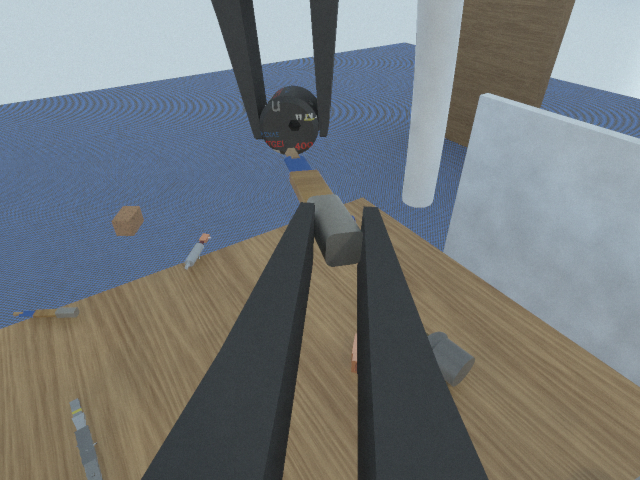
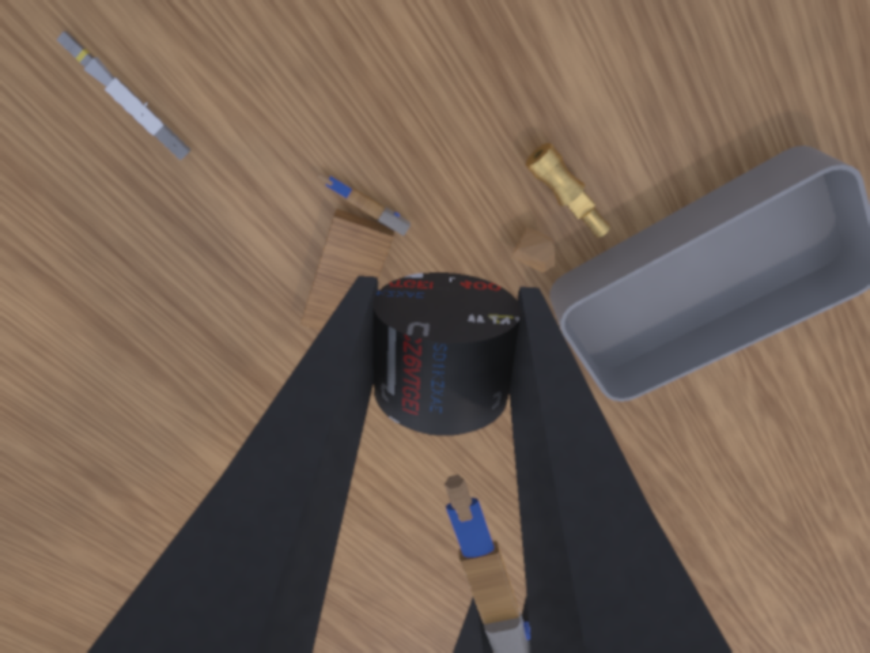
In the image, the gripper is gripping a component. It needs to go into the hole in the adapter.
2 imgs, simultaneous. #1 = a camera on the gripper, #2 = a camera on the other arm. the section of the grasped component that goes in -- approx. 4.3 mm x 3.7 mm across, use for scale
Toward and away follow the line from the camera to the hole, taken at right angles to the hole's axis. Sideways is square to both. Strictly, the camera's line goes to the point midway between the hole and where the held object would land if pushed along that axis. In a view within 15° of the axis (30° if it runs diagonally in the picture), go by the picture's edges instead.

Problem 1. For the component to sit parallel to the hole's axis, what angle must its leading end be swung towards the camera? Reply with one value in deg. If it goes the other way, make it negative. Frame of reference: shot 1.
+9
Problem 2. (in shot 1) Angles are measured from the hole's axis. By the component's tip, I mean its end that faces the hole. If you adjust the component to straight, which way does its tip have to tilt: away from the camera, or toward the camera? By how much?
Toward the camera, 9 degrees
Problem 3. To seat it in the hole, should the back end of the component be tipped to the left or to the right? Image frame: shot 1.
left
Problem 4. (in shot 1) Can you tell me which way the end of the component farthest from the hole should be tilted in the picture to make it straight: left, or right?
Left
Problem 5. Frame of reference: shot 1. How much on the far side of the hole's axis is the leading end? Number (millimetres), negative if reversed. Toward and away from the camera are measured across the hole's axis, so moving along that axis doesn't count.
+1.8
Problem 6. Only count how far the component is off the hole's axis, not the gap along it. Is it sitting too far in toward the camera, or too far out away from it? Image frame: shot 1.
Too far out away from it
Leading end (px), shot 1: (291, 152)
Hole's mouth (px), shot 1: (294, 125)
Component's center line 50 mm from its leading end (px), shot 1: (329, 222)
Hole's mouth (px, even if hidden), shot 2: (454, 402)
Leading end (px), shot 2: (454, 481)
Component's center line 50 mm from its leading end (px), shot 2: (506, 630)
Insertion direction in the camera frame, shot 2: [0.05, -0.87, -0.50]
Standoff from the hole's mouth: 21.7 mm
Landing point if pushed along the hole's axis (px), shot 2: (462, 394)
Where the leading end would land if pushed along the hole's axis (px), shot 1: (298, 132)
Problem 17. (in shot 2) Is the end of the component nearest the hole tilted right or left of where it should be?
left
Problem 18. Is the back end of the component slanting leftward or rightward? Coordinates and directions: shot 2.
It slants rightward.
